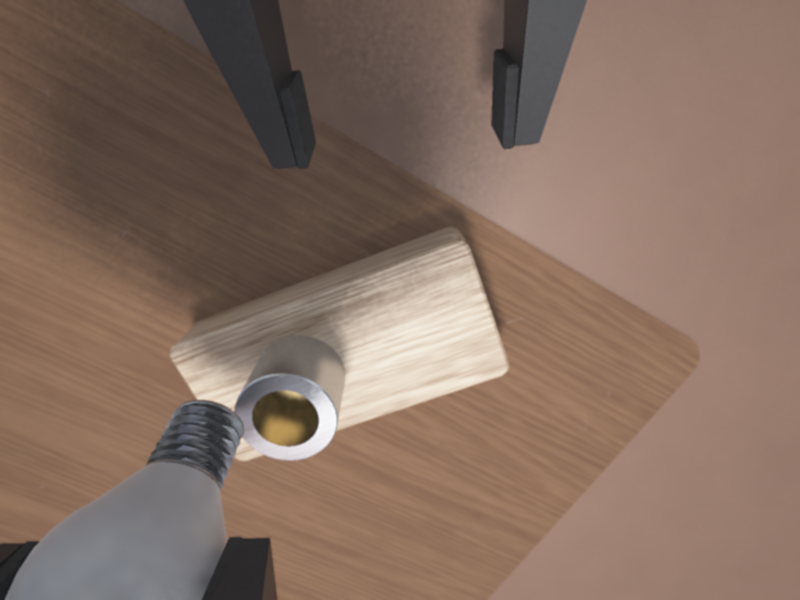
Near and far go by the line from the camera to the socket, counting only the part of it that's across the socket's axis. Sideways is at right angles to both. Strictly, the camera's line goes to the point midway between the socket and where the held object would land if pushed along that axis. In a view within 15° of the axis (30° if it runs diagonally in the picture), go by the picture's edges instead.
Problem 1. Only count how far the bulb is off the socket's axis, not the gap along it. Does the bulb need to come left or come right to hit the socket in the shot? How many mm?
Right, 17 mm

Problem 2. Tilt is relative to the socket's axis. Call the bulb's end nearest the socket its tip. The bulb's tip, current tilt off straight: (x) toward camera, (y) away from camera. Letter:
x

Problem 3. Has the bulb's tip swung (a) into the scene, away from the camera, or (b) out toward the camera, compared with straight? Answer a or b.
b

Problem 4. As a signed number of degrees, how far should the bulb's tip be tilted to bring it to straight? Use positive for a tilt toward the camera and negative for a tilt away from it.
-16°
